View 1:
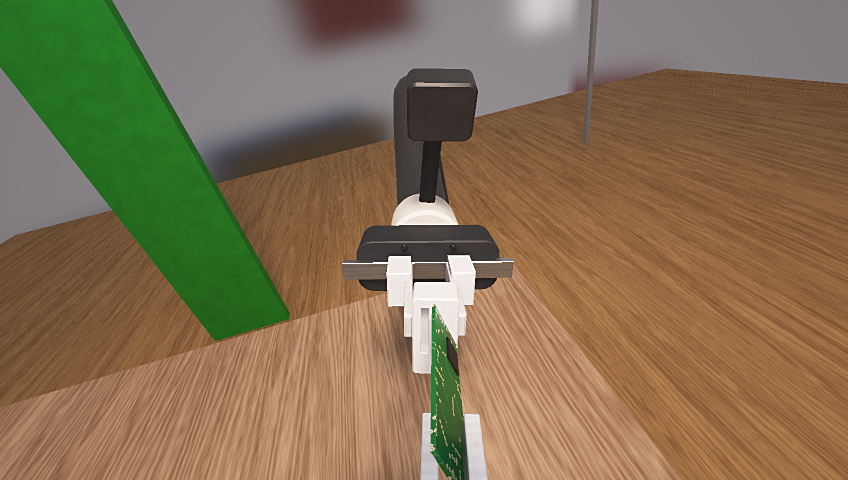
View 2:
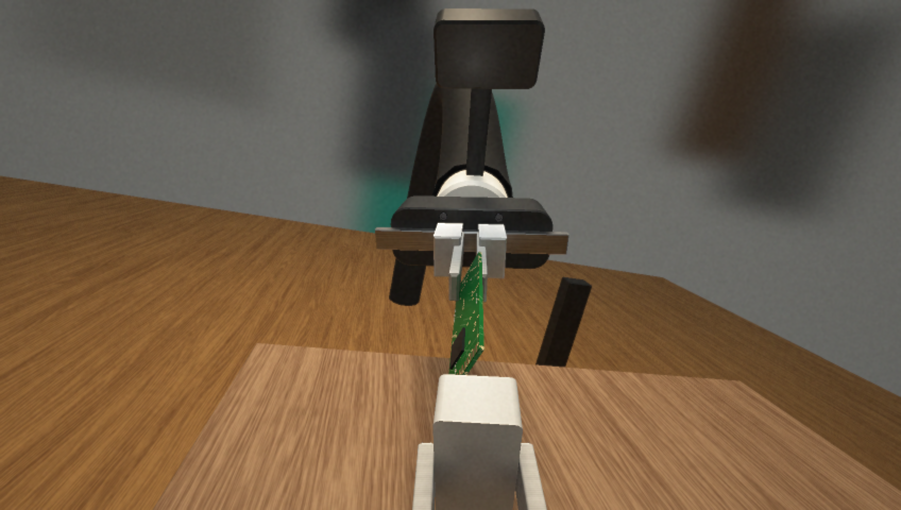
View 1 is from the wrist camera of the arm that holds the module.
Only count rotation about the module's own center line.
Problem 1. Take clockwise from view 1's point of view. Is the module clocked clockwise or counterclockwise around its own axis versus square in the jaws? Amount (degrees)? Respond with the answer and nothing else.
25° counterclockwise
